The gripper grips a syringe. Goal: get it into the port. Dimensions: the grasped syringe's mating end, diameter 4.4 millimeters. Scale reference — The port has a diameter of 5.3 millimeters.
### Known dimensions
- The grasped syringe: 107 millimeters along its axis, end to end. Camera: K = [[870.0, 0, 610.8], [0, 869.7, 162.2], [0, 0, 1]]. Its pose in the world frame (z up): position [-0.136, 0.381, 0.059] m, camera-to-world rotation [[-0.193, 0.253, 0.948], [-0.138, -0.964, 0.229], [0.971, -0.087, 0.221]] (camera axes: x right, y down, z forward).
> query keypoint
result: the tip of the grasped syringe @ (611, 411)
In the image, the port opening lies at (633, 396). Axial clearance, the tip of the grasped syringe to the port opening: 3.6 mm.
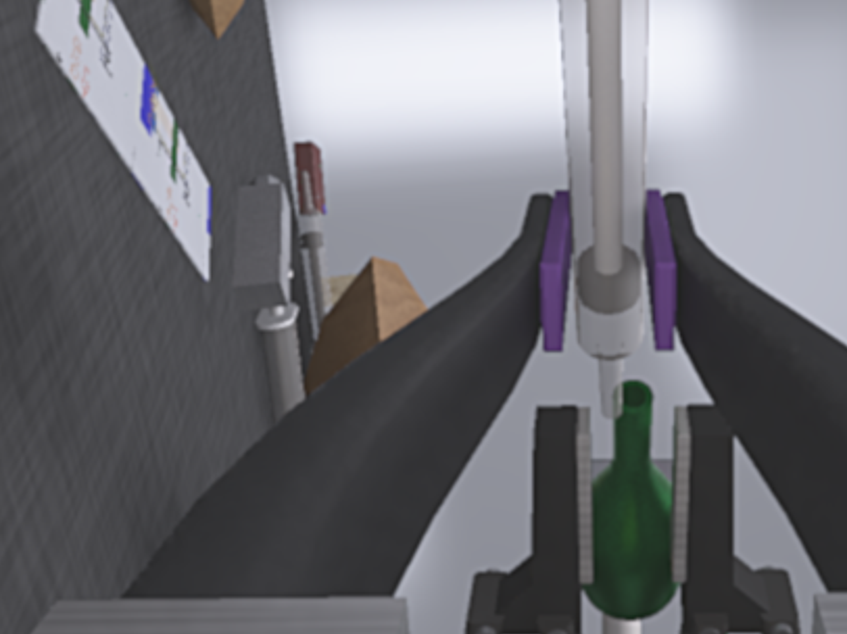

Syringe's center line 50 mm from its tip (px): (607, 204)
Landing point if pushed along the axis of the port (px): (611, 422)
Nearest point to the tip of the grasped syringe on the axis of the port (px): (633, 384)
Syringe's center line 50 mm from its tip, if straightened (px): (610, 204)
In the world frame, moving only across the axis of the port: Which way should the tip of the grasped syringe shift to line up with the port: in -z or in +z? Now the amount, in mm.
+z, 5.4 mm
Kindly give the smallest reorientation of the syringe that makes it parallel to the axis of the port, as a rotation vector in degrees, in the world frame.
[0, 0, 0]
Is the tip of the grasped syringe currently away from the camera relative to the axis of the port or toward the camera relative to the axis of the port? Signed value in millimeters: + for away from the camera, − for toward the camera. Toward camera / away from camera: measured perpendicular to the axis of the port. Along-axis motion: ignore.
-6.0
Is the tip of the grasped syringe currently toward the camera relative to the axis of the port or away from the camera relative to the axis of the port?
Toward
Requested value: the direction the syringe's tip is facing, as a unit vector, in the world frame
[0.79, -0.61, 0.08]
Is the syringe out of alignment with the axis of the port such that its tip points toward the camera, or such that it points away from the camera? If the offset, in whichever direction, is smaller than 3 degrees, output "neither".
neither
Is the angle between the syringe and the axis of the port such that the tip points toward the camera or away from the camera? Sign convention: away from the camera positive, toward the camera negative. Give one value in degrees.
0
